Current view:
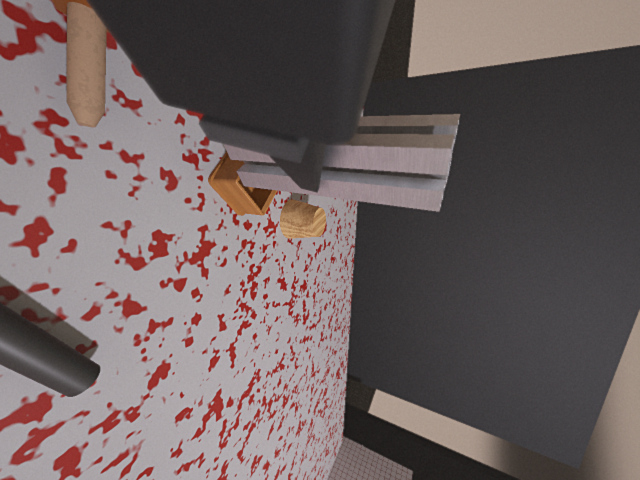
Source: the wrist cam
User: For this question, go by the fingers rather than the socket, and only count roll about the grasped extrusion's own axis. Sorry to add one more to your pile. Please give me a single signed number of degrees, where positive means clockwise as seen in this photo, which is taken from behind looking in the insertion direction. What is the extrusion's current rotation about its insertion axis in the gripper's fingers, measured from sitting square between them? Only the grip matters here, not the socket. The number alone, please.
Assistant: 21

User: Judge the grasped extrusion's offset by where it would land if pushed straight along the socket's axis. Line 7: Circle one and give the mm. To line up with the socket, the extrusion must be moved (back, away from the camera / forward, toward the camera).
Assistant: Back, away from the camera, 17.8 mm

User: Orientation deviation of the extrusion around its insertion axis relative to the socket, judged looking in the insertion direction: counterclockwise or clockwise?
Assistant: clockwise

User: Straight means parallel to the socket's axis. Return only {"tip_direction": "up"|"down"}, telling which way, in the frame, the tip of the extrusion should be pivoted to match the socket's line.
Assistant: {"tip_direction": "down"}

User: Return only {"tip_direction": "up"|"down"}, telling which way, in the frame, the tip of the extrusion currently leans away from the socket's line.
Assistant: {"tip_direction": "up"}

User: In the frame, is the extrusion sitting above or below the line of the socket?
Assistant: Above
